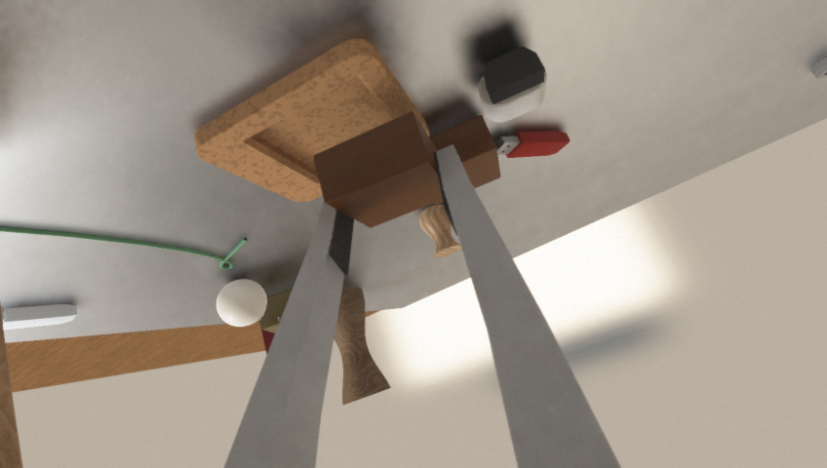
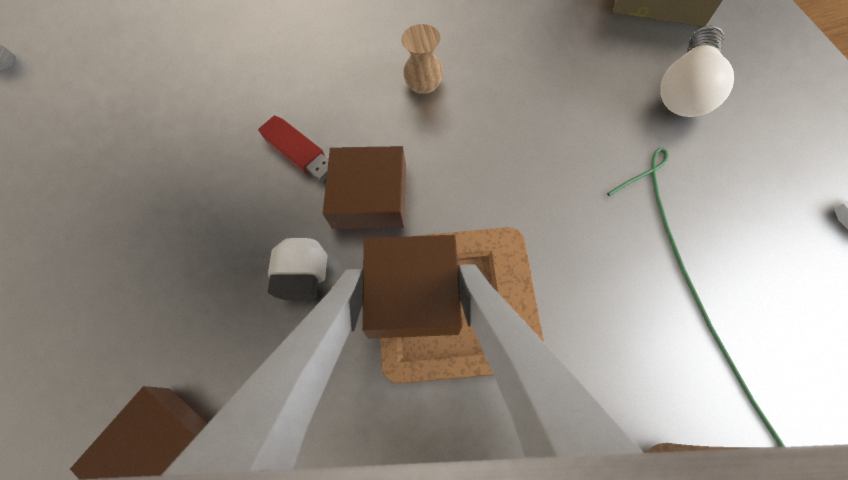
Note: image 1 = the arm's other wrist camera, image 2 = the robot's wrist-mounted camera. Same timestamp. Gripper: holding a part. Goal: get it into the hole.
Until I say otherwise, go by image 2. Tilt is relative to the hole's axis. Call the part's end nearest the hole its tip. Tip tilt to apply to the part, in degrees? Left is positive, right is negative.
-3°
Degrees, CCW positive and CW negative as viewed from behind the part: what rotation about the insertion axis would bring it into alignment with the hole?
2°
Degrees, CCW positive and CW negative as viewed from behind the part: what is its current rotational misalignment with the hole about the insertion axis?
-2°
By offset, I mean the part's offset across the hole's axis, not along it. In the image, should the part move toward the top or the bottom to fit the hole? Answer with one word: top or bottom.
bottom
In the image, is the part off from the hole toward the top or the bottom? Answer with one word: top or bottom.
top
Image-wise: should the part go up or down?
Down
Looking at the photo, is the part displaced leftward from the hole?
Yes
